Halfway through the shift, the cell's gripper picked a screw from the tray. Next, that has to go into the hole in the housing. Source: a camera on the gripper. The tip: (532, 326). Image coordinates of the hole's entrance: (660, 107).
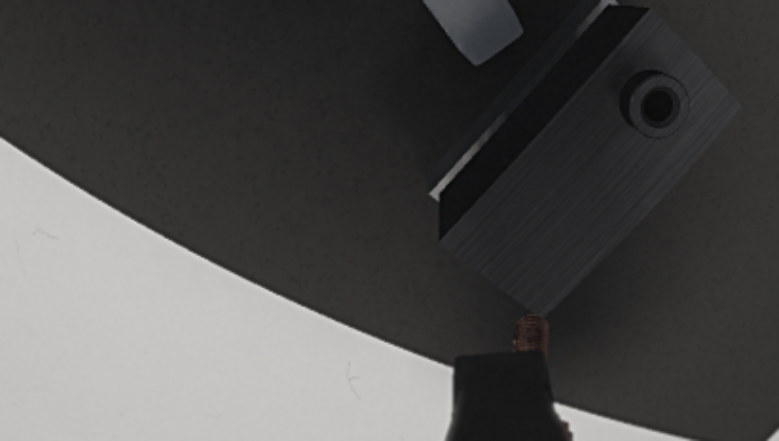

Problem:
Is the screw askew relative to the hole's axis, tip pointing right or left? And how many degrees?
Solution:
Right, 11°
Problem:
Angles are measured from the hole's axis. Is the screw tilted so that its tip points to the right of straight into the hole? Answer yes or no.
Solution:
yes
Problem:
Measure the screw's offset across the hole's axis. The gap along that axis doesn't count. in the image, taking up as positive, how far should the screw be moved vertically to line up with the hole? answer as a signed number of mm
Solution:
+35.1 mm
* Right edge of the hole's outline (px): (675, 107)
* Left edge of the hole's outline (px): (645, 107)
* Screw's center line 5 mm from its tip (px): (531, 344)
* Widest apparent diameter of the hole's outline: 32 px
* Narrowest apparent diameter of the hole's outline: 29 px
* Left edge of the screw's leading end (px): (516, 325)
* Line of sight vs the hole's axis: 25°
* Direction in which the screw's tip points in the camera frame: [0.16, -0.31, 0.94]
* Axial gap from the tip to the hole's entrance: 22.5 mm
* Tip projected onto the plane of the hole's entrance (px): (517, 268)
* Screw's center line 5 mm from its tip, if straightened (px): (536, 342)
